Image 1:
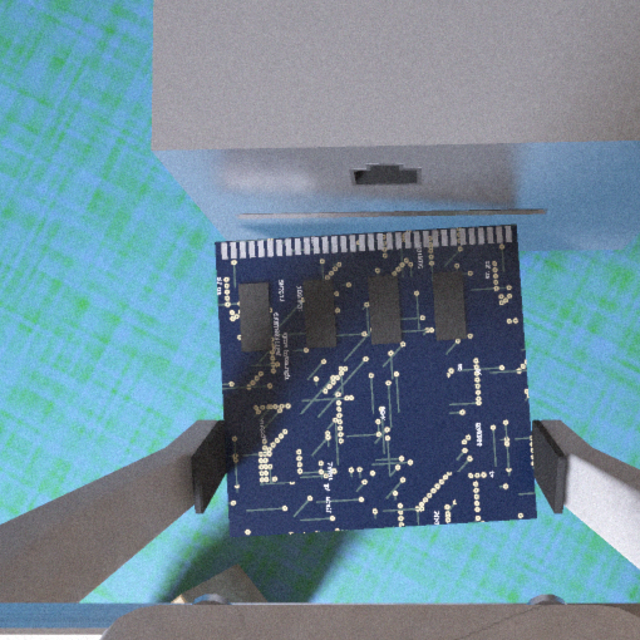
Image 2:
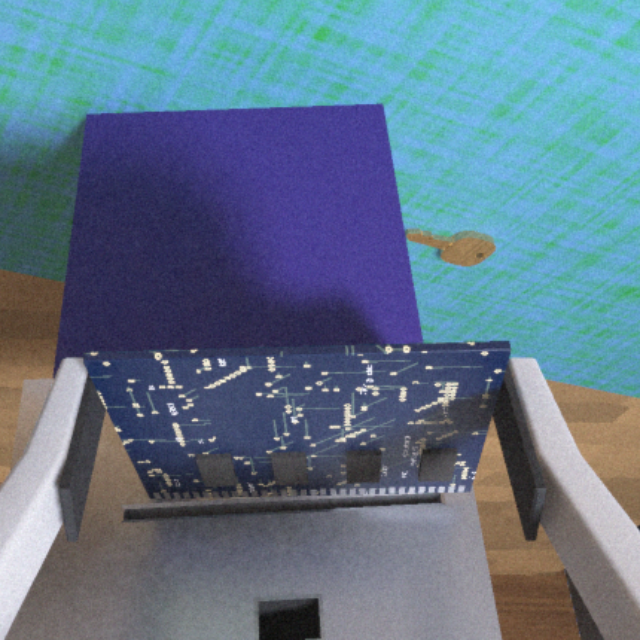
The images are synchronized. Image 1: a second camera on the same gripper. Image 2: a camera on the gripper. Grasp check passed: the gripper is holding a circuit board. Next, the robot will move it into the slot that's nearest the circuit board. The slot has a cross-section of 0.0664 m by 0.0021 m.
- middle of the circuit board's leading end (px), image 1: (365, 233)
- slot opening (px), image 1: (389, 213)
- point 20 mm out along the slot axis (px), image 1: (389, 305)
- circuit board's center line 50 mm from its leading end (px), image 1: (379, 461)
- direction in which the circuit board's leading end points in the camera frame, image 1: [-0.06, -1.00, 0.05]
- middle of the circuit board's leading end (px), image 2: (309, 491)
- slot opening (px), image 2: (283, 505)
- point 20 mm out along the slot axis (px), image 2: (284, 470)
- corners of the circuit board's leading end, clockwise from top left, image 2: (156, 491), (463, 484), (464, 492), (155, 499)
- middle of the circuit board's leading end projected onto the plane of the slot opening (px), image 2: (308, 498)
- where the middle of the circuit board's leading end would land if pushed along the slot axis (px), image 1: (365, 215)
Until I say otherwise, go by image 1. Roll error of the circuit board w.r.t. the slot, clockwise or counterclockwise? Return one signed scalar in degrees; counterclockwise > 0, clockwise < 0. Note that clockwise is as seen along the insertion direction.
-3
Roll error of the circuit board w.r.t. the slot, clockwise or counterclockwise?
clockwise
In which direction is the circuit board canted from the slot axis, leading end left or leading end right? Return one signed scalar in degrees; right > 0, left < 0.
-3
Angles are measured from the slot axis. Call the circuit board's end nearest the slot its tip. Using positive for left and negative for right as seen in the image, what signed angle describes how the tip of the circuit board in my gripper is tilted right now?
3°
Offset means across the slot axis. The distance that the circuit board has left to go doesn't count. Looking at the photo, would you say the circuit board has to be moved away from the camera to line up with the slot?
No
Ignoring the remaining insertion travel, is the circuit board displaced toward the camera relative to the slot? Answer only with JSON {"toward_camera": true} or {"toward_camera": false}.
{"toward_camera": false}
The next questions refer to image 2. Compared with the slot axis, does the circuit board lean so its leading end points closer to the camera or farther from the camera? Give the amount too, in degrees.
0°
